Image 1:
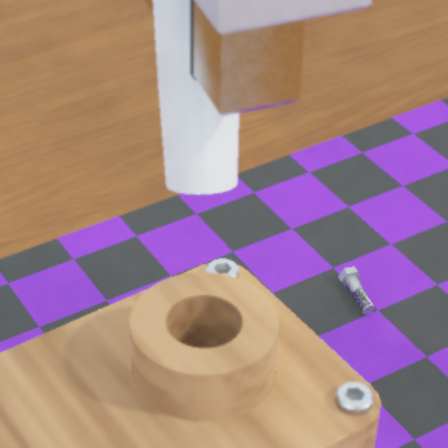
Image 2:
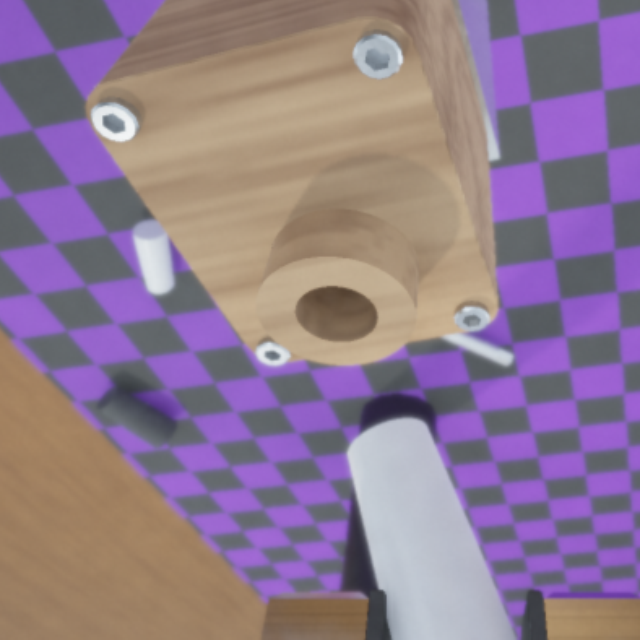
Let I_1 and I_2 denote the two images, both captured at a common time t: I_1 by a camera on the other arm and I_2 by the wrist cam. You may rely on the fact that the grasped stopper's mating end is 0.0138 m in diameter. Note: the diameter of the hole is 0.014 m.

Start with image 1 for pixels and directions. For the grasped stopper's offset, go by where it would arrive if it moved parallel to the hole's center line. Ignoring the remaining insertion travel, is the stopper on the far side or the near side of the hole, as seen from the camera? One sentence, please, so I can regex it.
It is on the far side.

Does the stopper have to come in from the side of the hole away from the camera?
Yes

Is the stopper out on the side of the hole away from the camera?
Yes

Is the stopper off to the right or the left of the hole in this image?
The left

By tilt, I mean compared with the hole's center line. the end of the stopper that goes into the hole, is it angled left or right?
right

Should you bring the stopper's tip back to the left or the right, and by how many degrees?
The left, 2°

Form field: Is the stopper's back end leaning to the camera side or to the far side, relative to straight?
The back end leans 21° to the far side.
